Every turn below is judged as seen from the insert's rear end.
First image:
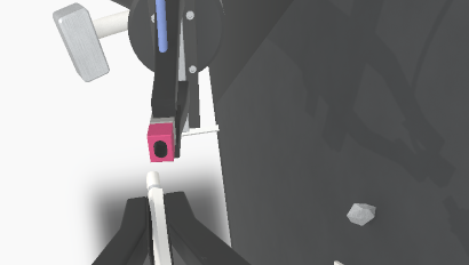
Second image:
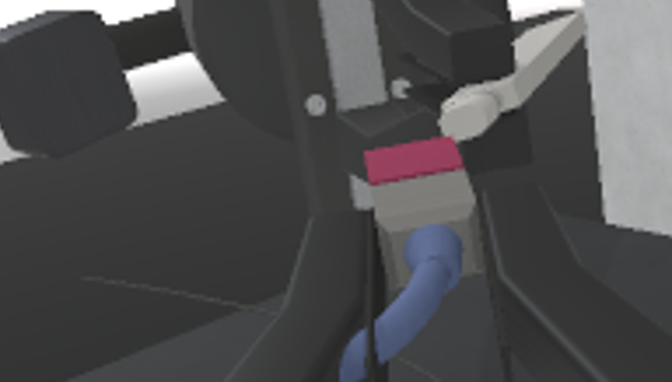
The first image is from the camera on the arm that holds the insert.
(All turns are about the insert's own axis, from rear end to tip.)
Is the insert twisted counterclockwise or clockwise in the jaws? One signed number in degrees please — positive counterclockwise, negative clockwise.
-14
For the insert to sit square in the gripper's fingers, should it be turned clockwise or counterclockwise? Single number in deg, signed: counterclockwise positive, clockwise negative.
14
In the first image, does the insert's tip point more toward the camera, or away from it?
away
